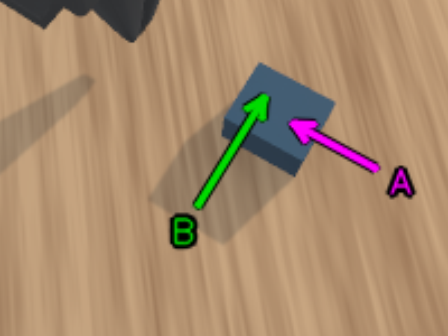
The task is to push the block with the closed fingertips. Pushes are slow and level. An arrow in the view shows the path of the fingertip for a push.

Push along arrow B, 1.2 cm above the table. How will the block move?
It slides, and turns clockwise by about 50° (seen from above).
